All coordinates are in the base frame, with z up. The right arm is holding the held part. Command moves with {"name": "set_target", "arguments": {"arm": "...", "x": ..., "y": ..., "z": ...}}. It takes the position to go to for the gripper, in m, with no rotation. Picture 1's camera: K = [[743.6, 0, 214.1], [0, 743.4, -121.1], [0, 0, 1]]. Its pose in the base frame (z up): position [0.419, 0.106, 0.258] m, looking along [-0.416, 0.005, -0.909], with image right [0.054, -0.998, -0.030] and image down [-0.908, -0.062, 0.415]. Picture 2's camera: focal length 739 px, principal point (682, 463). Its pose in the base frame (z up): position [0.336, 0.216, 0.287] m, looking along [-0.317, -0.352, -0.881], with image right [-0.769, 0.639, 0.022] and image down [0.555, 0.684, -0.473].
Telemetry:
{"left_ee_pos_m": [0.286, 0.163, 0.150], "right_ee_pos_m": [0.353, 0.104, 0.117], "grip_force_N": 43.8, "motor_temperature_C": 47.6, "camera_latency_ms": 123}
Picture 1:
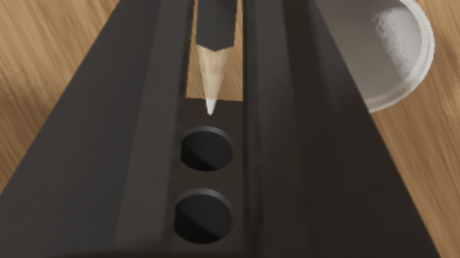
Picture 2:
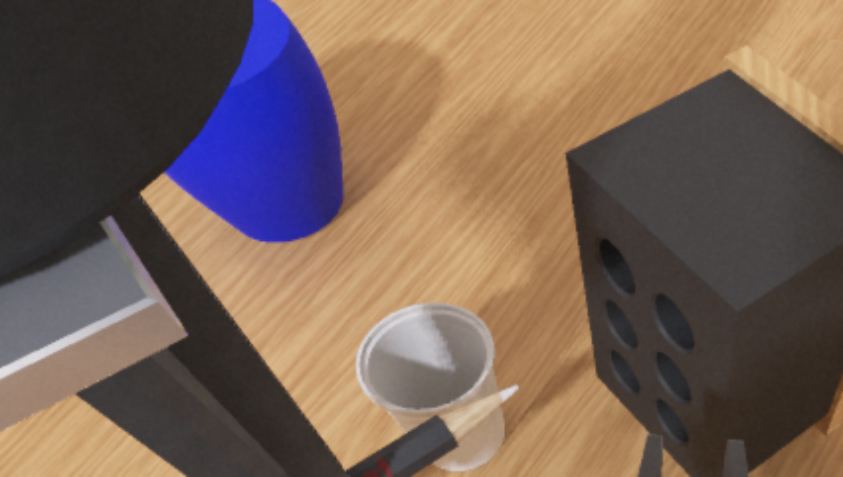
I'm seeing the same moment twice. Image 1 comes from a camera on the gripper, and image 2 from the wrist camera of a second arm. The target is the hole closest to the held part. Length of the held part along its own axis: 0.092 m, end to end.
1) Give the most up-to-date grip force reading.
43.8 N
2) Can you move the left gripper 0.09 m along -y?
{"name": "set_target", "arguments": {"arm": "left", "x": 0.286, "y": 0.073, "z": 0.150}}
